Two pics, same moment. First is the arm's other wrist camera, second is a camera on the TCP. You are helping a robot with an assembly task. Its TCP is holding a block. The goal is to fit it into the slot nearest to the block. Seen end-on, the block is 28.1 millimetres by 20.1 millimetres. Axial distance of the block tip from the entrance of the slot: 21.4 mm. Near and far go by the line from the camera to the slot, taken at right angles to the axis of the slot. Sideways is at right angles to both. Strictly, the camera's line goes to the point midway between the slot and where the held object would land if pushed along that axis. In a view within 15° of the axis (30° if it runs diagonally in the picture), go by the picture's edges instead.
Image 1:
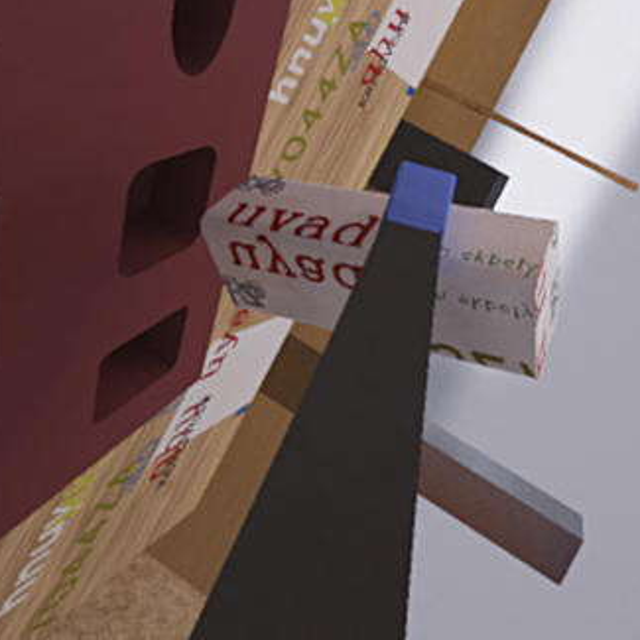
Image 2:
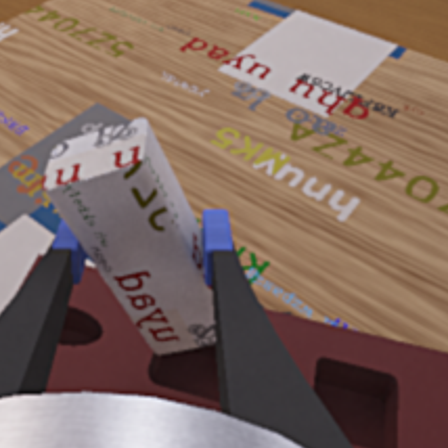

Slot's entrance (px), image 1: x=169, y=210
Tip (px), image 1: x=247, y=240
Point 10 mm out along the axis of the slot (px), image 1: x=201, y=230
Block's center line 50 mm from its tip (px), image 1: x=439, y=278
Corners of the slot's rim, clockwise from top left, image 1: x=130, y=168, x=220, y=141, x=199, y=242, x=114, y=285
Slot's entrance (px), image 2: x=198, y=360
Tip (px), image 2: x=193, y=321
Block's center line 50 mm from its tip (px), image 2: x=132, y=216
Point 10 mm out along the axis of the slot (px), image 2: x=199, y=346
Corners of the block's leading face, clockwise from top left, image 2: x=155, y=305, x=232, y=288, x=236, y=339, x=152, y=356
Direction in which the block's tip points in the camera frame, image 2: [0.36, 0.74, 0.56]
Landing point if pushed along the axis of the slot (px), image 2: x=192, y=354
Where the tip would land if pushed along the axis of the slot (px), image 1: x=177, y=198

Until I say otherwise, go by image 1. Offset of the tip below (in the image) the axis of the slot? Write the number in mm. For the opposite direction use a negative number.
-3.3

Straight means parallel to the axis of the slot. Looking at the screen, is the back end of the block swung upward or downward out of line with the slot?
upward

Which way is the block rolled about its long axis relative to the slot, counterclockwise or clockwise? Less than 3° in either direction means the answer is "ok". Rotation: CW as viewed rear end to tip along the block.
Counterclockwise

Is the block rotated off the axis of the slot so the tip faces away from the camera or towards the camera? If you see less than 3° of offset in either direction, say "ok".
Away

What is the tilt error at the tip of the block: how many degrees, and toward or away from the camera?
15° away from the camera

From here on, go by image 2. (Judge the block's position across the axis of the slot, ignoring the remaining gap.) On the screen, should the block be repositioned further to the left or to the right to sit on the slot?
It should be repositioned further to the right.

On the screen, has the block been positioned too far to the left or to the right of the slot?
It has been positioned too far to the left.

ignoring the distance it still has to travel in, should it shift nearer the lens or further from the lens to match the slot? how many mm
nearer the lens, 2.4 mm

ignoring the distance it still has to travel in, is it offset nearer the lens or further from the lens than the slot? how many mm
further from the lens, 2.4 mm
